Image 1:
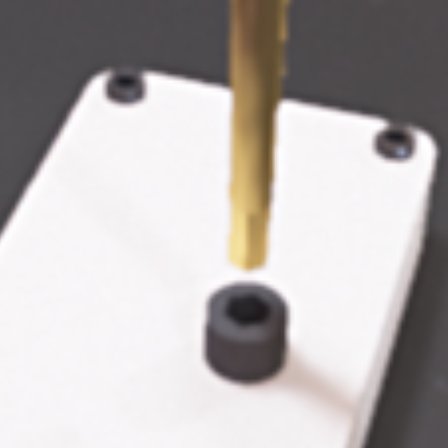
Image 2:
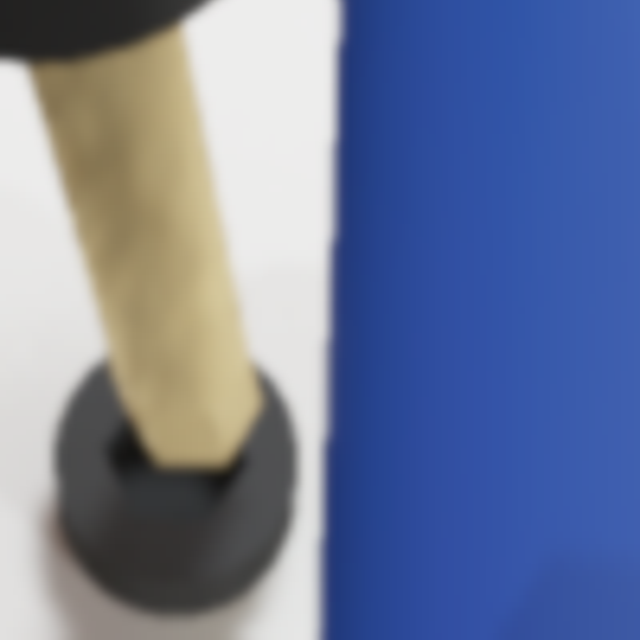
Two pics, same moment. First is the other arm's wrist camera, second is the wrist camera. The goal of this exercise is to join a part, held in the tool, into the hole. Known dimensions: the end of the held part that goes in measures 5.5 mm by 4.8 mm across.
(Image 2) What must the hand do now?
Tilt the part's top 3° right, pivoting on its tip. Twist it 4° clockwise, as seen from its top. Shift the part 1 mm left. Then slide it straight in.
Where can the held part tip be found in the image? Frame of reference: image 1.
[248, 259]
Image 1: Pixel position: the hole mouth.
[247, 309]
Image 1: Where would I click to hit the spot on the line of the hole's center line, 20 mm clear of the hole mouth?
[255, 181]
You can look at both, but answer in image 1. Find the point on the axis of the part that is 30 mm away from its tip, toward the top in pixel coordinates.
[256, 58]
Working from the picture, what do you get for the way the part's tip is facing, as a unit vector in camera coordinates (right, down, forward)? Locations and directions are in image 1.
[-0.06, 0.71, 0.70]
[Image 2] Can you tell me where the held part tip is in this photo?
[193, 406]
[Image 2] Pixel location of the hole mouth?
[175, 455]
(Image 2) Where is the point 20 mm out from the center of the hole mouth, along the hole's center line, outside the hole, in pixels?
[170, 341]
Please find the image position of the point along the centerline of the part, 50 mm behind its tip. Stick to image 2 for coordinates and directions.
[106, 54]
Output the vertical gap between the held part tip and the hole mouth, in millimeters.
7 mm
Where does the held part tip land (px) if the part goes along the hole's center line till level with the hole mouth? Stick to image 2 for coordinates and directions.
[195, 446]
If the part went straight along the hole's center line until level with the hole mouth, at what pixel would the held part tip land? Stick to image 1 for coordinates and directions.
[245, 304]
